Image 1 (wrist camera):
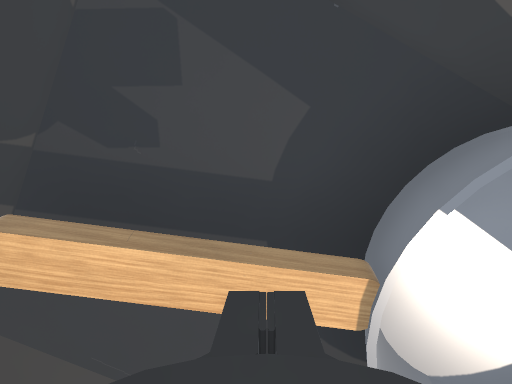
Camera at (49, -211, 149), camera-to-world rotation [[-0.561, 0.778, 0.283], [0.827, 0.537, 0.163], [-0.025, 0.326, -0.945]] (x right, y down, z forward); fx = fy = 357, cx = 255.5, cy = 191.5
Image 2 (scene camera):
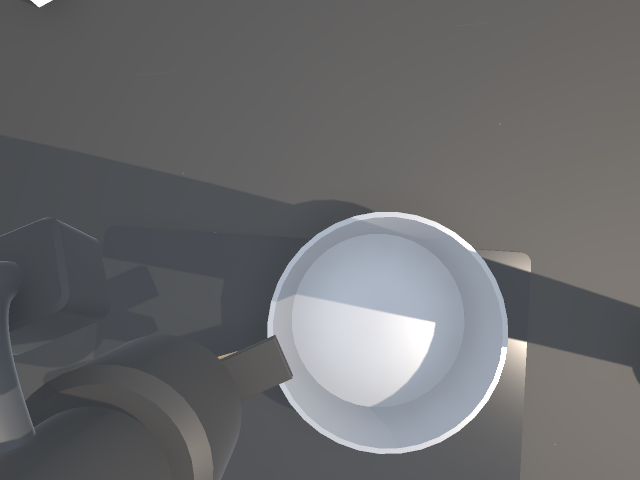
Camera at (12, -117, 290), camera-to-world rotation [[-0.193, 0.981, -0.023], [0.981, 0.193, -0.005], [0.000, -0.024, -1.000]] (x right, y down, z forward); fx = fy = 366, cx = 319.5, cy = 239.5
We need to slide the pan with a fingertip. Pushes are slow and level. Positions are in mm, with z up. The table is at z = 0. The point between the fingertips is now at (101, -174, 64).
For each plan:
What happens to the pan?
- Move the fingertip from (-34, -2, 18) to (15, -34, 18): It slides along with almost no turn.
